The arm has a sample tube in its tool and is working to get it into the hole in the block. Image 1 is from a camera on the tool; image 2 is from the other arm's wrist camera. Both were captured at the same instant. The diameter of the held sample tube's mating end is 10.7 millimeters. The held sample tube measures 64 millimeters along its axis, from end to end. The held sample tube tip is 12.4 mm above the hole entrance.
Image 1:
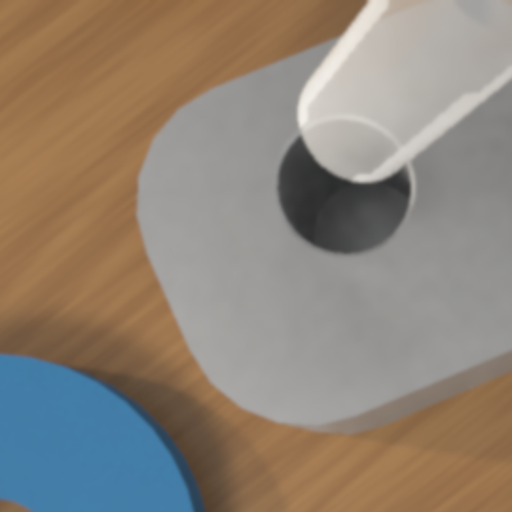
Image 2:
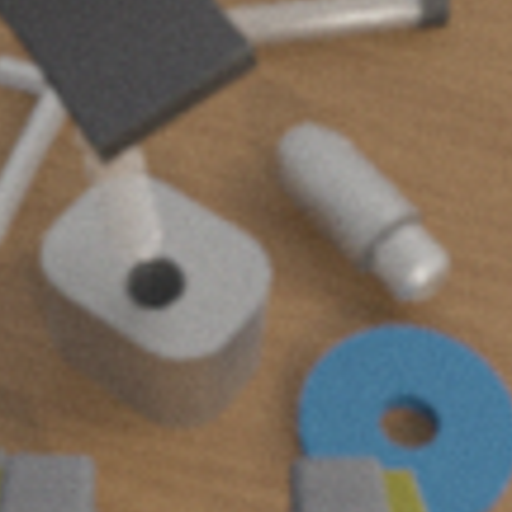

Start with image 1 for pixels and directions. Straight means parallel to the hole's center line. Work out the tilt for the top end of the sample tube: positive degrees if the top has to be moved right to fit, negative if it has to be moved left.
-20°
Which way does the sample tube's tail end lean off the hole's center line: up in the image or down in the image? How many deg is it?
1° up
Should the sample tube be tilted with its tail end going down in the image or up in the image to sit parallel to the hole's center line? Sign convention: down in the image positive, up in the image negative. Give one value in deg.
+1
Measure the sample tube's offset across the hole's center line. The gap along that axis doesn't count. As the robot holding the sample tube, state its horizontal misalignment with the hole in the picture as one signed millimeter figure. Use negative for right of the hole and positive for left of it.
-2.3 mm
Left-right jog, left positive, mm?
2.3 mm
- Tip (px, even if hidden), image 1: (355, 124)
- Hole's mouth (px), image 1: (344, 185)
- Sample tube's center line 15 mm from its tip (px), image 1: (405, 73)
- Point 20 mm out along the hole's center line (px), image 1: (318, 133)
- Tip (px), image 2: (136, 246)
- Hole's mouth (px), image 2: (154, 281)
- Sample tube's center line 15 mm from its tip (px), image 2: (120, 187)
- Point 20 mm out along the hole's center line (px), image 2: (153, 227)
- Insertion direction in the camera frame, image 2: [0.00, 0.63, 0.78]
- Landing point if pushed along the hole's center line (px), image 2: (137, 279)
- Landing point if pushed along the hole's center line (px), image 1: (367, 157)
